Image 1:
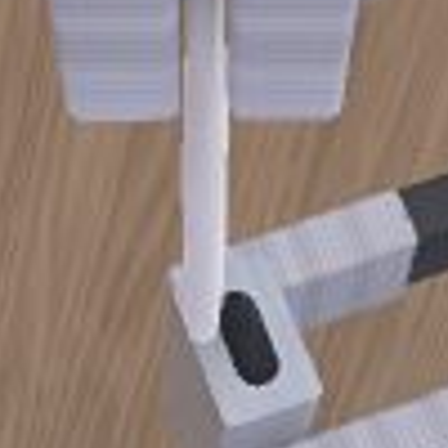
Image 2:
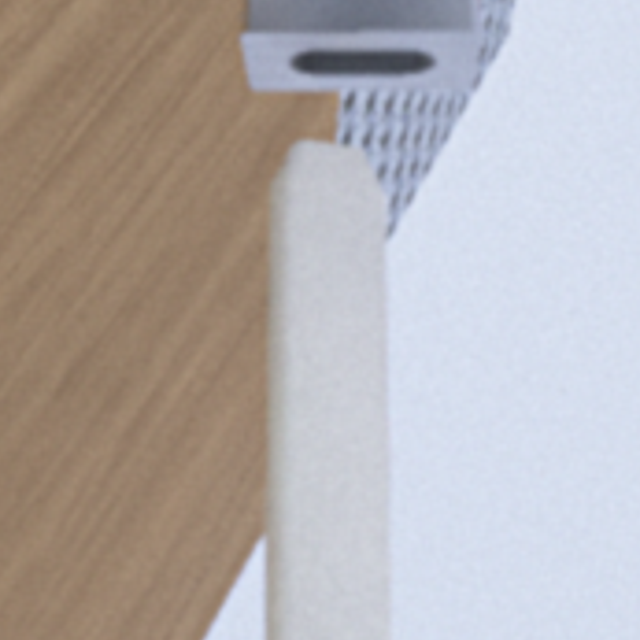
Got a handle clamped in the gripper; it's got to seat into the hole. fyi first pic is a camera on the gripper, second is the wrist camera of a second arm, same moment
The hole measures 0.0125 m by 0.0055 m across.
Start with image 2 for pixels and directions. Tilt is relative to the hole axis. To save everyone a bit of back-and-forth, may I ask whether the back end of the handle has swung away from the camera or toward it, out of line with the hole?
Away

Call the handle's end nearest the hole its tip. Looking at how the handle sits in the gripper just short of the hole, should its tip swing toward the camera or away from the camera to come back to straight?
Its tip should swing 3° away from the camera.

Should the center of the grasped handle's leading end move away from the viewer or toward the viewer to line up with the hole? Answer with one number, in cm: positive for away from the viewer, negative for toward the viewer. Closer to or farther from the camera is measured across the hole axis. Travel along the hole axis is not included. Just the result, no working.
-0.44

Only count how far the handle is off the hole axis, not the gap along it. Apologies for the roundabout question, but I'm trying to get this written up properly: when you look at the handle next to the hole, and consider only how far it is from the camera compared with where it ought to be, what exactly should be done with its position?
Move it closer to the camera

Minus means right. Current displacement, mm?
2.9 mm

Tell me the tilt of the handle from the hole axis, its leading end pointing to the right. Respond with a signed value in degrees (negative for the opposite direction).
0

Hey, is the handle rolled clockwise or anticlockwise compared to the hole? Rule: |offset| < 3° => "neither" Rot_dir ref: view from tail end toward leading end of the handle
Clockwise

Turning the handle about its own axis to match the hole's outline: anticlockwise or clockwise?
Anticlockwise
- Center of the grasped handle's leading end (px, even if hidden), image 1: [206, 310]
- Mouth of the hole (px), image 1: [246, 338]
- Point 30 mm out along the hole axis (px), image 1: [267, 238]
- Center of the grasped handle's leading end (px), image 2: [328, 147]
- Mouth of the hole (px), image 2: [362, 62]
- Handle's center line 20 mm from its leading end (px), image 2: [328, 383]
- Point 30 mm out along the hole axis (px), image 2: [364, 422]
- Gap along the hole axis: 0.59 cm
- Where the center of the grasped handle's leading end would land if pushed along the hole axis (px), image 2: [328, 82]
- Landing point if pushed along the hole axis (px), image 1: [203, 327]

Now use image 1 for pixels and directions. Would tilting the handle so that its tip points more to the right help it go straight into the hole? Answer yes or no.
no
